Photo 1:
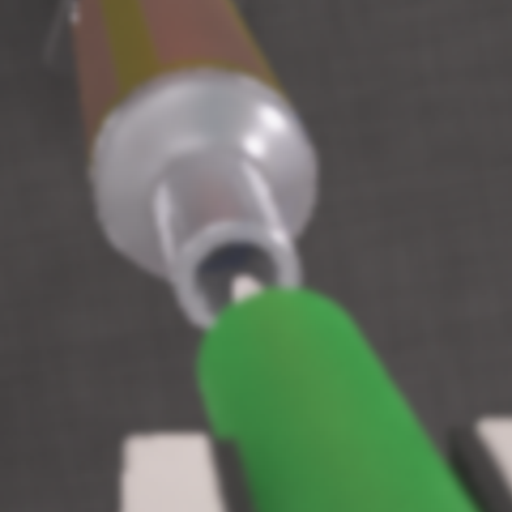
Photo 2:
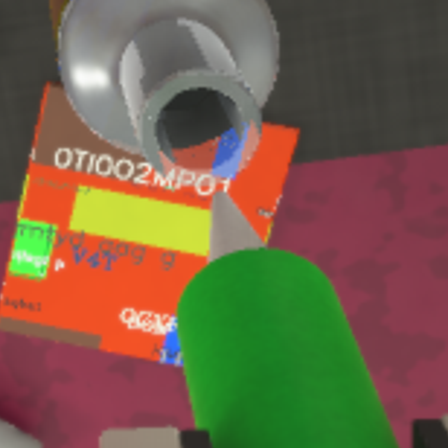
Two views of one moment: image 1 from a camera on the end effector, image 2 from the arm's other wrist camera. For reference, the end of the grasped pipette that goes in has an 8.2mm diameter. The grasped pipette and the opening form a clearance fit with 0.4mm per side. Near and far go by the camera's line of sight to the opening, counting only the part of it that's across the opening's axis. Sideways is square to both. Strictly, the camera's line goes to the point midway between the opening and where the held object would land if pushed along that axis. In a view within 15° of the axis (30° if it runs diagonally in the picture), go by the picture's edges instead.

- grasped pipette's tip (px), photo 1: [243, 284]
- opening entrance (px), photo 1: [237, 281]
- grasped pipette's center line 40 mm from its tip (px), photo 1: [336, 484]
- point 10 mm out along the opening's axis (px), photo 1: [253, 327]
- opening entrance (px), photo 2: [199, 129]
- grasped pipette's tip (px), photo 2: [220, 197]
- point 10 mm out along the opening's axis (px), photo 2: [214, 164]
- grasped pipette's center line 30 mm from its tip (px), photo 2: [279, 392]
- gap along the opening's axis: 8.8 mm
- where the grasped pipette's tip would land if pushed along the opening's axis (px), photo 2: [206, 165]
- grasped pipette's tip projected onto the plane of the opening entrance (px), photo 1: [230, 245]

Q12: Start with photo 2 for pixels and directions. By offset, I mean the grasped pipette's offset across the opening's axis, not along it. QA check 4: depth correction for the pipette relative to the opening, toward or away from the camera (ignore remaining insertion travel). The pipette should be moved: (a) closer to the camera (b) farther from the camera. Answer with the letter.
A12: a

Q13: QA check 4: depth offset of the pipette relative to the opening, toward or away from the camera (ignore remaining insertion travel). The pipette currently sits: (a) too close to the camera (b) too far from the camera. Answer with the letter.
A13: b

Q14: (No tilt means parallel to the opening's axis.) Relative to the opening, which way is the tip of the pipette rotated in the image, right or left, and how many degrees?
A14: Right, 2.7 degrees

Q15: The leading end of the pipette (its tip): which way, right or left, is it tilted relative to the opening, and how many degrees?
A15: Right, 2.7°

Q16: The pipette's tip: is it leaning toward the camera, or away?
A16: toward

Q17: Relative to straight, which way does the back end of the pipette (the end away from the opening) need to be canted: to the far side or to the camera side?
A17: Camera side
